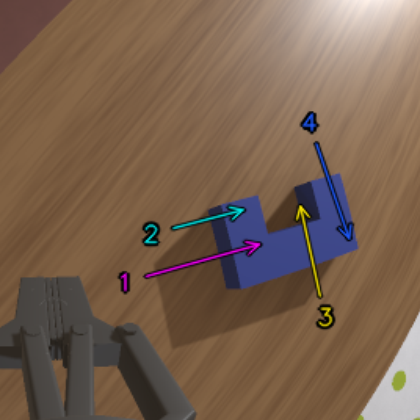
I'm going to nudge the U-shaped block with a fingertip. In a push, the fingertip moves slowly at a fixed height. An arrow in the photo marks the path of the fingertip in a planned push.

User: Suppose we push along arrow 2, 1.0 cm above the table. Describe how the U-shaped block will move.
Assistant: It slides, and turns clockwise by about 5° (seen from above).
